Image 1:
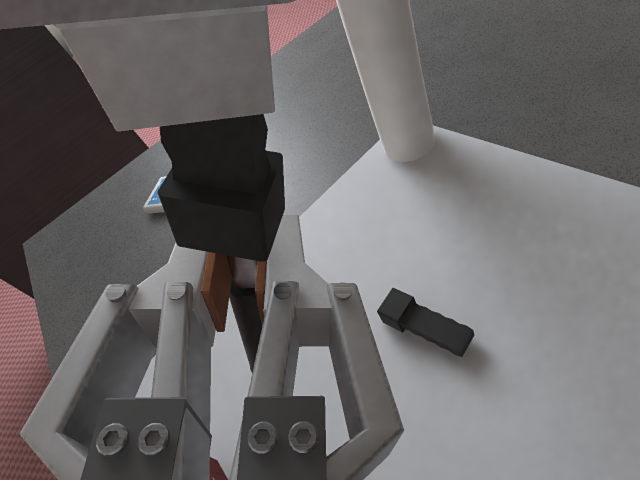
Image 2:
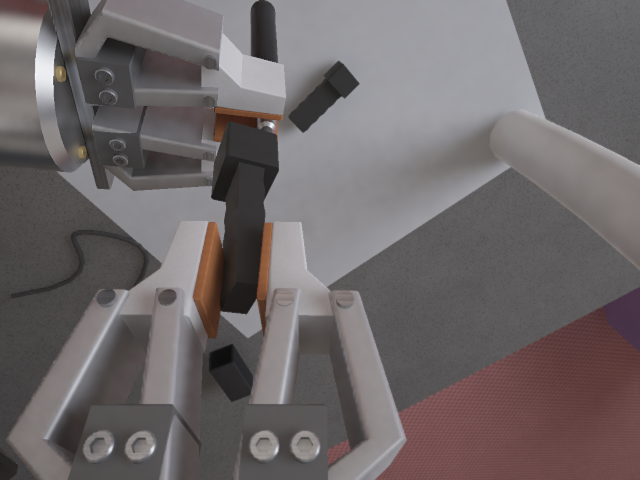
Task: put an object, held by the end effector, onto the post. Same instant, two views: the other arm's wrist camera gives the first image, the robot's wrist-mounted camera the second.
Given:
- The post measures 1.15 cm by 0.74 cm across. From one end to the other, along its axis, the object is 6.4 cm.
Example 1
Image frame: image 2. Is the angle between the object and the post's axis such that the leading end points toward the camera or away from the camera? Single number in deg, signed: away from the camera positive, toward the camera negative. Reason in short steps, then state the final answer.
If it were straight, the object would be seen about 40° from end-on
It's seen about 42° from end-on
Its back end leans 42 - 40 = 2° away from the camera, so its leading end points toward the camera
=> -2

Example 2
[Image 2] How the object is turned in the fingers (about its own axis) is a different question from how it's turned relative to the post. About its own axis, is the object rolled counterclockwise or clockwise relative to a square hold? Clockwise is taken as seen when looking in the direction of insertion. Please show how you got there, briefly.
Across its leading end, its midline runs from (220, 143) to (268, 156)
Square in the fingers, that would run from (219, 151) to (269, 148)
So it's rolled about 23° clockwise
=> Clockwise

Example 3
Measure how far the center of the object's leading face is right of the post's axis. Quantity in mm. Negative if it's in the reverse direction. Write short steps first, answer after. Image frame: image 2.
Leading end at (244, 150), post at (266, 135)
Gap along the axis ≈ 9.5 mm
Pushed straight on, it lands at (245, 134)
Its miss has a component of 21.0 px left
Scale that way ≈ 2.54 px/mm
Offset = 21.0 / 2.54 = 8.3 mm
=> -8.3

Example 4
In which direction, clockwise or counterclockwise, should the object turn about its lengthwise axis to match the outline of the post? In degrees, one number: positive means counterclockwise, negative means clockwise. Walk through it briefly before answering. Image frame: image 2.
Across its leading end, its midline runs from (220, 143) to (268, 156)
Matched to the post, that would run from (219, 148) to (269, 151)
So it's rolled about 15° clockwise
=> 15
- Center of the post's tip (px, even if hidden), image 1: (239, 224)
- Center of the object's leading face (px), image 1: (233, 225)
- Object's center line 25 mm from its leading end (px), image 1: (218, 148)
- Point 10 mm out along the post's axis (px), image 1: (233, 200)
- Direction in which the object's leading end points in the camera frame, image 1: [-0.03, 0.63, 0.78]
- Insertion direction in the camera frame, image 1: [-0.01, 0.63, 0.78]
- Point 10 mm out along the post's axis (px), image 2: (266, 151)
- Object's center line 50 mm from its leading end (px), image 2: (242, 258)
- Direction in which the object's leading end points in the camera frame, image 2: [-0.09, -0.79, 0.61]
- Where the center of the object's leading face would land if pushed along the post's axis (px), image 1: (238, 247)

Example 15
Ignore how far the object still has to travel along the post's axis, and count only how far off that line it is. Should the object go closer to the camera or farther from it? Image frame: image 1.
Farther

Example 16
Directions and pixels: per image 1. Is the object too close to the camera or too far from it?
Too close
